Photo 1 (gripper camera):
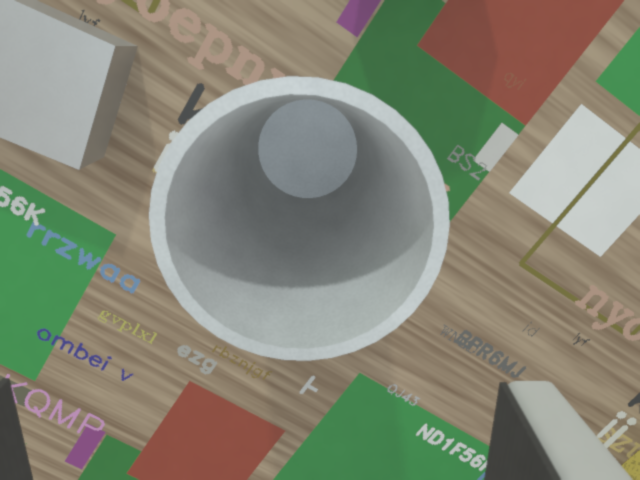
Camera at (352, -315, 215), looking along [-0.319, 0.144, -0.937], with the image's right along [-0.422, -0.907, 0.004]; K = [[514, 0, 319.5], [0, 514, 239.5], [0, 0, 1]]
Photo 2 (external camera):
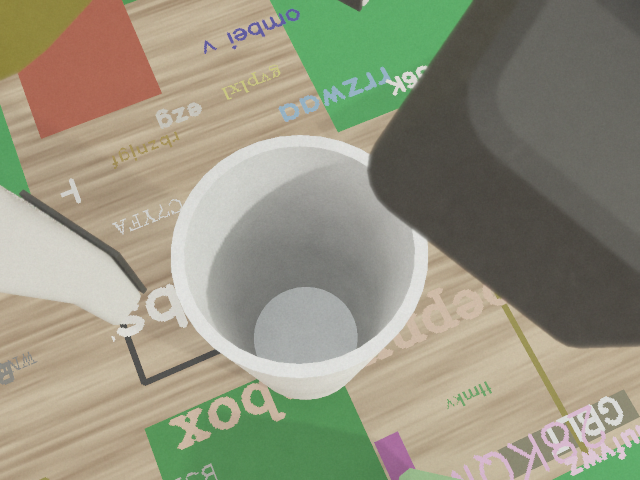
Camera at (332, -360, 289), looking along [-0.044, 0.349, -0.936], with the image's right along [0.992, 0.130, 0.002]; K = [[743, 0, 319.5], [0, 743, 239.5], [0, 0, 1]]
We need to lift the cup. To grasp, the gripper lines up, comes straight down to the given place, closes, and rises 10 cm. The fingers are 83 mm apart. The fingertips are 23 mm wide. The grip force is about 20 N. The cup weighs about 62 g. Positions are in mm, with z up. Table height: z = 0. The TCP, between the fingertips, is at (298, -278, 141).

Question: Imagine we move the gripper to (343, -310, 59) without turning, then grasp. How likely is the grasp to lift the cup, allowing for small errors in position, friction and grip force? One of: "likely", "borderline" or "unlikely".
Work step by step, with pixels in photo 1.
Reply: Open fingertips: (171, 84) and (456, 87)
Their height above the table: 59 mm
Way in: clear.
The fingers overlap it by 46 mm from their tips.
They meet a corner or a slope.
That's too steep for friction to hold.
Answer: unlikely

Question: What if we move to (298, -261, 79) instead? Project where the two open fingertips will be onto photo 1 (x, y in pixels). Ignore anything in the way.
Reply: (86, 305) and (367, 307)

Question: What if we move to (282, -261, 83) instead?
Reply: (114, 355) and (391, 357)
